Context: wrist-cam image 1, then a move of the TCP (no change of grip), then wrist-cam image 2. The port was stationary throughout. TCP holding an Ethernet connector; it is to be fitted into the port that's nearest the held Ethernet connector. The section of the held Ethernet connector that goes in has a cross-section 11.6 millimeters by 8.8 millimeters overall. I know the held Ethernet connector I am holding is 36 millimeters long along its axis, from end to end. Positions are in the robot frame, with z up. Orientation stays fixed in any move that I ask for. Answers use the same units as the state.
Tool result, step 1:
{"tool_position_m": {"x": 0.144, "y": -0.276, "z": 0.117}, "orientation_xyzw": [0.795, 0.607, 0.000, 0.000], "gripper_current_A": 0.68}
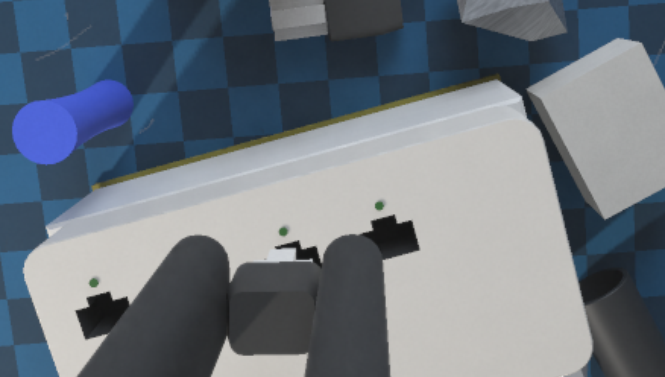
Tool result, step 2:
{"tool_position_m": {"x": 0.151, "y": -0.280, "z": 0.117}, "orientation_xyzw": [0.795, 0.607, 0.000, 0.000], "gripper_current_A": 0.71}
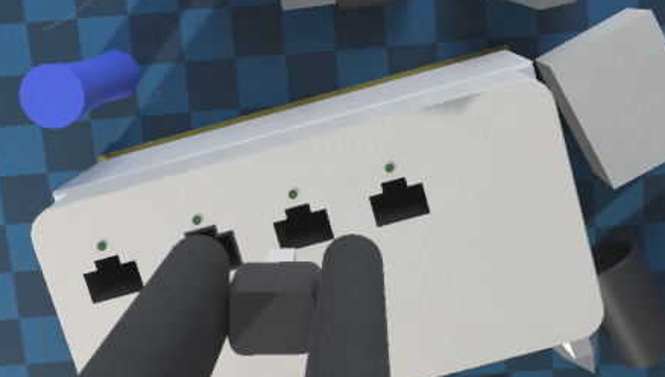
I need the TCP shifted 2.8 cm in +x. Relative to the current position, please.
{"x": 0.028, "y": 0.000, "z": 0.000}

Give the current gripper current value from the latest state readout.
0.71 A
